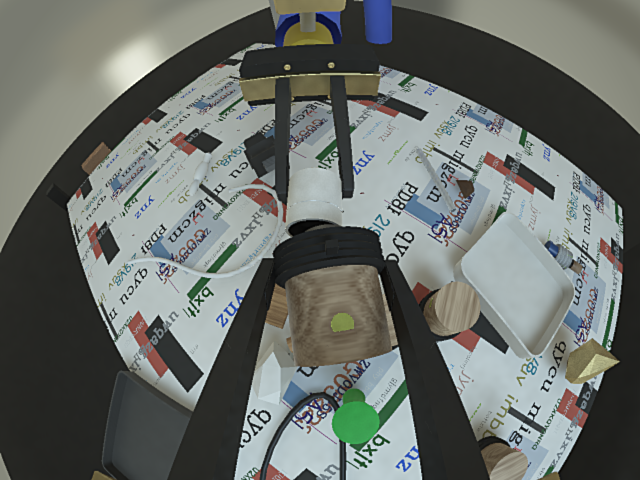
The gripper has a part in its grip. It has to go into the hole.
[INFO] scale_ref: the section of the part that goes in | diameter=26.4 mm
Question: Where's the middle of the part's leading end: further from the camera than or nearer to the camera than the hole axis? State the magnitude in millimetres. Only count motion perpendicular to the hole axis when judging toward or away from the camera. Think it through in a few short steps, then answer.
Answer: Leading end at (324, 234), hole at (314, 231)
Gap along the axis ≈ 3.5 mm
Pushed straight in, it lands at (324, 227)
Its miss has a component of 3.8 px nearer to the camera
Scale that way ≈ 0.82 px/mm
Offset = 3.8 / 0.82 = 4.6 mm
=> Nearer, 4.6 mm
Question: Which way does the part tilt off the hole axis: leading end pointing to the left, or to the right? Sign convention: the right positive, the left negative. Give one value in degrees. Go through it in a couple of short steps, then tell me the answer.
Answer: Leading end at (324, 234)
50 mm back along its center line: (340, 336)
If it were straight, that would be at (322, 338)
The difference has a component of 17.5 px to the right
At about 2.25 px/mm, that's 17.5 / 2.25 = 7.8 mm
Its back end leans asin(7.8 / 50) = 9° that way, so its leading end points to the left
=> -9
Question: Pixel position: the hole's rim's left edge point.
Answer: (288, 231)
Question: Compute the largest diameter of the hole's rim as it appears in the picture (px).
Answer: 52 px
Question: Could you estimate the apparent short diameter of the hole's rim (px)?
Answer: 21 px
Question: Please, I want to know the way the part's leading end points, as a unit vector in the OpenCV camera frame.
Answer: [-0.14, -0.92, 0.37]
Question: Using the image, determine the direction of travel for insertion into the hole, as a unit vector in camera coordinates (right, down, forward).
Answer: [0.02, -0.93, 0.37]
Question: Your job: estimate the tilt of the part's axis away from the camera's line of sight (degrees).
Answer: 67 degrees
